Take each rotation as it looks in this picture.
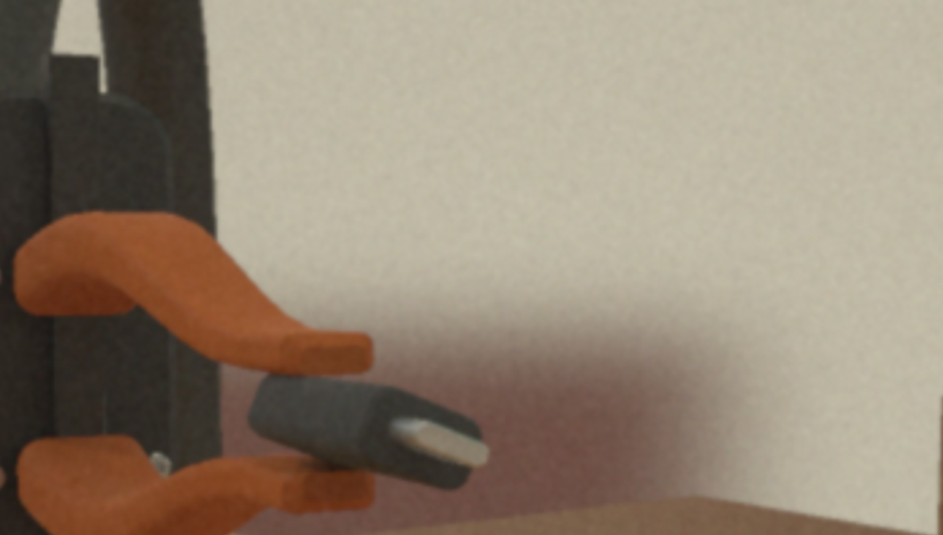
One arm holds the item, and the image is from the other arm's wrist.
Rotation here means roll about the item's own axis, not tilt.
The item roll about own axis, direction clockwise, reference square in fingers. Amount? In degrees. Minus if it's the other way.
23
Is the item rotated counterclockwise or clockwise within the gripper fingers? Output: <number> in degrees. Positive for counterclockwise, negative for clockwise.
-23
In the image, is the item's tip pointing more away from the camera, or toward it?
toward
